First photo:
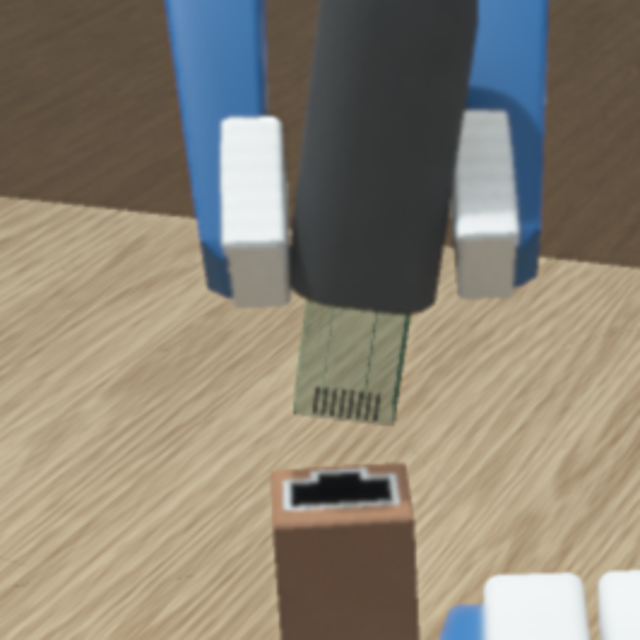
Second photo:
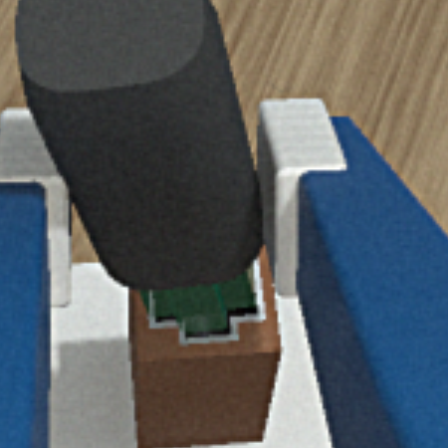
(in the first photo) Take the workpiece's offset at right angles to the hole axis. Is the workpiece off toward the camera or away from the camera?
away from the camera
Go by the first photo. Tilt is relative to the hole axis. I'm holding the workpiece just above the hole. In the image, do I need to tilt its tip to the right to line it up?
Yes
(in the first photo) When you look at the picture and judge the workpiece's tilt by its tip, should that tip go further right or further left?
The tip should go further right.
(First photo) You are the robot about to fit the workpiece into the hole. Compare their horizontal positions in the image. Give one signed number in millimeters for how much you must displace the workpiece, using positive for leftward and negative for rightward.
+1 mm
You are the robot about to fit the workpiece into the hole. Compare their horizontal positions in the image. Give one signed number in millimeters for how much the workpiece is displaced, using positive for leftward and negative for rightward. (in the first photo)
-1 mm
